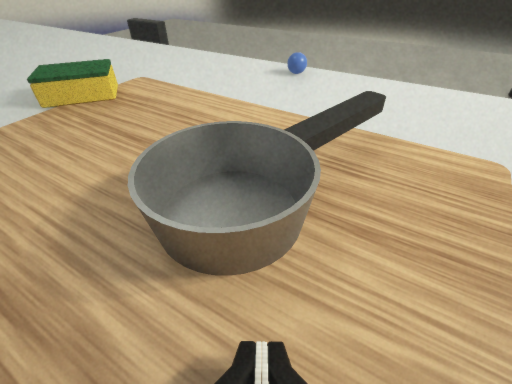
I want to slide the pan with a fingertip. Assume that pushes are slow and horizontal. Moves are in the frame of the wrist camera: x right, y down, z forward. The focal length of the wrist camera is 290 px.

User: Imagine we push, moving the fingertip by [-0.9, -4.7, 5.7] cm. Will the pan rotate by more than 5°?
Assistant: No

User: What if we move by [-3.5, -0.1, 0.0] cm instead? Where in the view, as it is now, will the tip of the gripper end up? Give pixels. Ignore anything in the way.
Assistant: [180, 350]

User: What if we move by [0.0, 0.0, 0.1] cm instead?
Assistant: [261, 353]

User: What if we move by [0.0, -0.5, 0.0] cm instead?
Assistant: [261, 342]
